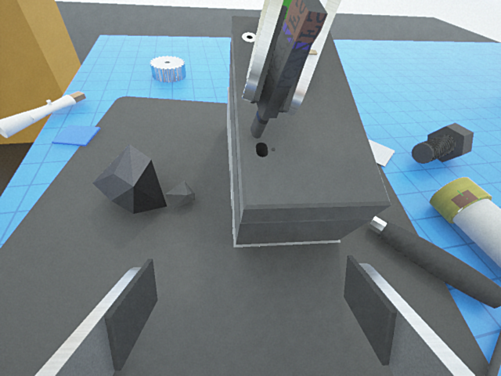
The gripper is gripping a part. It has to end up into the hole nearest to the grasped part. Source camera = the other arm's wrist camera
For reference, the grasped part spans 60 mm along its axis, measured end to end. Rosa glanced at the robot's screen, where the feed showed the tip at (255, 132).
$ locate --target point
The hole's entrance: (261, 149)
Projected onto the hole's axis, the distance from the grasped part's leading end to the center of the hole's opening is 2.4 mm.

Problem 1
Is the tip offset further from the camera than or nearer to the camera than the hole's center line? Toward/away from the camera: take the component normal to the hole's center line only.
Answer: further
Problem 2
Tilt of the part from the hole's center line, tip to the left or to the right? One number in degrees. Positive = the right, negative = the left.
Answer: -9
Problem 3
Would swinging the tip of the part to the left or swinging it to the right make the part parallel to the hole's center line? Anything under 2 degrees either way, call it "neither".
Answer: right
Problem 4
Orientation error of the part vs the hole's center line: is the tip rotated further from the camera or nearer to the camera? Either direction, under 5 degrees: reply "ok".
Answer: ok
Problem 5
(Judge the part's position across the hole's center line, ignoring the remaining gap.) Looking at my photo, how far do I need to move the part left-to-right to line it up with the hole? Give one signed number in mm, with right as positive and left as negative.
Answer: +4.8 mm
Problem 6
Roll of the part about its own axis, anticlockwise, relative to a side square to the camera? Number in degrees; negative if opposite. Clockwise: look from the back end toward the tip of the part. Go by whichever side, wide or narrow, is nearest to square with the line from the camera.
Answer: 34
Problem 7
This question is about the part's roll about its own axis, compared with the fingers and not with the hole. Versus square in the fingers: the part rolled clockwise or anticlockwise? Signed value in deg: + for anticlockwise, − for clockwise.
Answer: 26
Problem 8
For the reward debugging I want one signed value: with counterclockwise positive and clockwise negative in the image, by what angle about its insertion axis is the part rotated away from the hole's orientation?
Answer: 11°
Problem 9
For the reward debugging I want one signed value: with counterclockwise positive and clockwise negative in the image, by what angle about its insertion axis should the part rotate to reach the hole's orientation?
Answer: -11°
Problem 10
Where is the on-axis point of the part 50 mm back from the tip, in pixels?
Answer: (297, 34)
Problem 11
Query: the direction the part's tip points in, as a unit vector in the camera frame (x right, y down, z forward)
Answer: [-0.26, 0.45, 0.86]
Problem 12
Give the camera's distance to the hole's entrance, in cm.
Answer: 12.4 cm
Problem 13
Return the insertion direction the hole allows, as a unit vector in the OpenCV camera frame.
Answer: [-0.10, 0.45, 0.89]
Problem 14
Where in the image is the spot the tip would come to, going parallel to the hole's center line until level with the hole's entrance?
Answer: (255, 135)
